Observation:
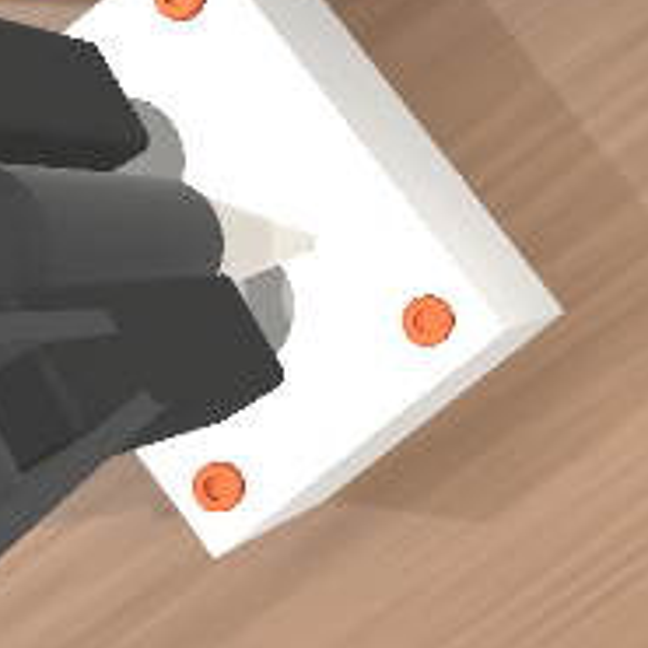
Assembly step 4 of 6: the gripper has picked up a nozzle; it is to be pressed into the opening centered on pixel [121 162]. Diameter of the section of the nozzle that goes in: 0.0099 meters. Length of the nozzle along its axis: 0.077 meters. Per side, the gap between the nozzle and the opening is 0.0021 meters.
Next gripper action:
Shift the nozzle 7 mm up in the image and 22 mm away from the camera. Then guide it straight in.
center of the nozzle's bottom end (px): (307, 242)
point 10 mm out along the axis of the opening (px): (84, 158)
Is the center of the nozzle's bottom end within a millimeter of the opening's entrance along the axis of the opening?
no
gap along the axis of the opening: 4 mm
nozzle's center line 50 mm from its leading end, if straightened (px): (124, 246)
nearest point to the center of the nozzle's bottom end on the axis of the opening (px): (105, 160)
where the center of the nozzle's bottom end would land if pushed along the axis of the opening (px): (319, 241)
